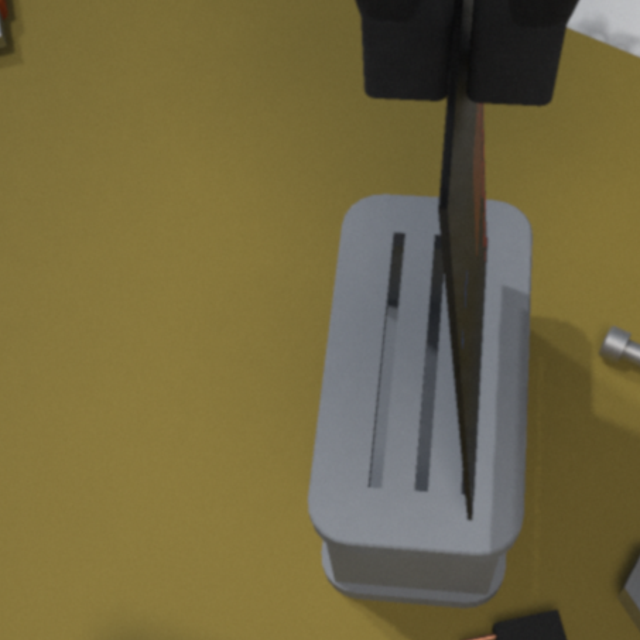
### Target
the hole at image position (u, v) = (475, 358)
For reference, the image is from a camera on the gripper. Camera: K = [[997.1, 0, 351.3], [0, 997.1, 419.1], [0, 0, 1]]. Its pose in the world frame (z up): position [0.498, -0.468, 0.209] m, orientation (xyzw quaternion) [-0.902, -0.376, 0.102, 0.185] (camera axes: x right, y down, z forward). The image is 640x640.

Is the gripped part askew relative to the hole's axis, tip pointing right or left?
Right
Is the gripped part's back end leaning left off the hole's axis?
Yes
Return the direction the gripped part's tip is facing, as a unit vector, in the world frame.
[0.07, 0.06, -1.00]
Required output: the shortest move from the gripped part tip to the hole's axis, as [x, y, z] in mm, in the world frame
[-5.9, 6.7, 0.0]
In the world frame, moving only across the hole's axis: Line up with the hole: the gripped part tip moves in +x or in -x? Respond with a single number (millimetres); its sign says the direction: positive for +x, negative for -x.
-5.9
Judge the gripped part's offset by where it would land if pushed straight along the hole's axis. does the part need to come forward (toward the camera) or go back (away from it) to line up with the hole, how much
back, 8.8 mm
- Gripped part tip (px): (477, 377)
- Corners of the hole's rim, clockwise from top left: (476, 237), (488, 237), (474, 495), (460, 494)
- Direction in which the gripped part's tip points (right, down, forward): [0.14, 0.42, 0.90]
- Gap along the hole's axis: 9.6 mm
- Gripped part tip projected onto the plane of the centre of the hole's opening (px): (474, 400)
